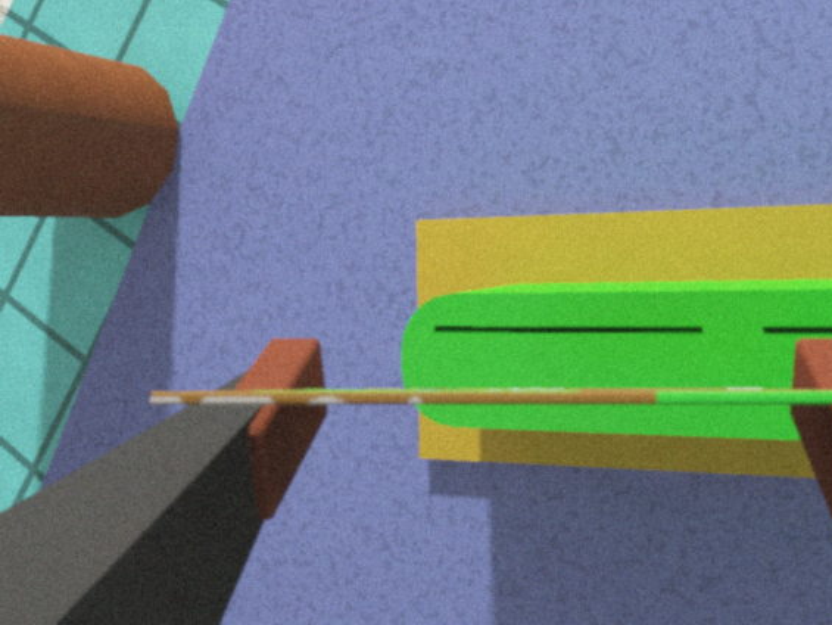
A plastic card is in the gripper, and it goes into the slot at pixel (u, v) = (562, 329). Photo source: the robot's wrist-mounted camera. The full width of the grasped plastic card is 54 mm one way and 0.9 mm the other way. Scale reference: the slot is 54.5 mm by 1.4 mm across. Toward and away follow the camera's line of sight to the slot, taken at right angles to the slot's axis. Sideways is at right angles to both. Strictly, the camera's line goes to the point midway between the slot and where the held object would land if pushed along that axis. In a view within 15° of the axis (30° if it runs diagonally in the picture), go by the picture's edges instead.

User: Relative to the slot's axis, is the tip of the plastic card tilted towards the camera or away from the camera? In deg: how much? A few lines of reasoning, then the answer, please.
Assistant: If it were straight, the plastic card would be seen about 21° from end-on
It's seen about 1° from end-on
Its back end leans 21 - 1 = 20° towards the camera, so its tip points away from the camera
Answer: Away, 20°
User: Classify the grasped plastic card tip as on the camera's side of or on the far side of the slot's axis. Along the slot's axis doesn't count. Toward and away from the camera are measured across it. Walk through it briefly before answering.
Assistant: Tip at (567, 391), slot at (562, 329)
Gap along the axis ≈ 19.8 mm
Pushed straight in, it lands at (600, 373)
Its miss has a component of 19.0 px towards the camera
Scale that way ≈ 4.97 px/mm
Offset = 19.0 / 4.97 = 3.8 mm
Answer: Camera's side
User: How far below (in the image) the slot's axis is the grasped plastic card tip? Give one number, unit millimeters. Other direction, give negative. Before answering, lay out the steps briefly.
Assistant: Tip at (567, 391), slot at (562, 329)
Gap along the axis ≈ 19.8 mm
Pushed straight in, it lands at (600, 373)
Its miss has a component of 54.9 px down in the image
Scale that way ≈ 5.32 px/mm
Offset = 54.9 / 5.32 = 10.3 mm
Answer: 10.3
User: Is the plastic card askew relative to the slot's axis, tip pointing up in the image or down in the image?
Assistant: Down
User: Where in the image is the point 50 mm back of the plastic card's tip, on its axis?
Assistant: (557, 393)
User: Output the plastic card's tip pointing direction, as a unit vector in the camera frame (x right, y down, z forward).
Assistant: [0.00, 0.23, 0.97]
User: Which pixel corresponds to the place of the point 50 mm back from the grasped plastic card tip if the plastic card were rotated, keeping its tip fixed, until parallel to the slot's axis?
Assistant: (427, 468)
